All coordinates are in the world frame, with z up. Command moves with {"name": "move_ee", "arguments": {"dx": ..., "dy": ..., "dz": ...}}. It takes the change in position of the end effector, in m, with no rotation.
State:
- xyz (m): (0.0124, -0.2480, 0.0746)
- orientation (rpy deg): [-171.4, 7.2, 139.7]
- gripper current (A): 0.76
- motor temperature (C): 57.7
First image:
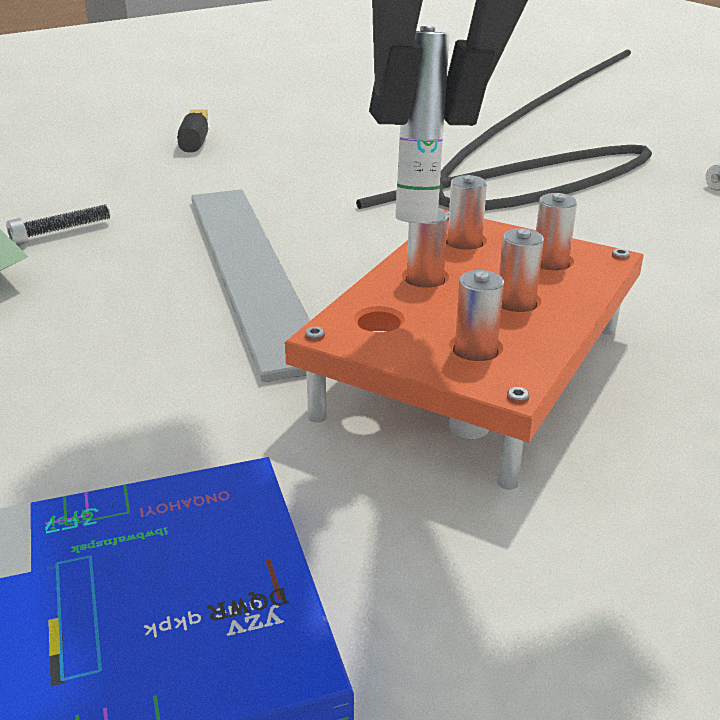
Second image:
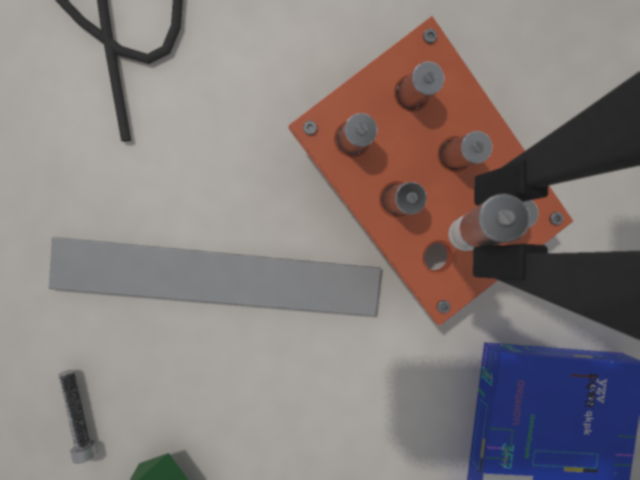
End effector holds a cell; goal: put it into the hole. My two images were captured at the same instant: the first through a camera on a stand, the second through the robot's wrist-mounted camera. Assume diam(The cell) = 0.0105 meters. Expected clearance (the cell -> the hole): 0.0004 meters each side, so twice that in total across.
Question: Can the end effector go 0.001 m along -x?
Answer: {"name": "move_ee", "arguments": {"dx": -0.0010, "dy": 0.0000, "dz": 0.0000}}
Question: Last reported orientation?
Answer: [-171.4, 7.2, 139.7]
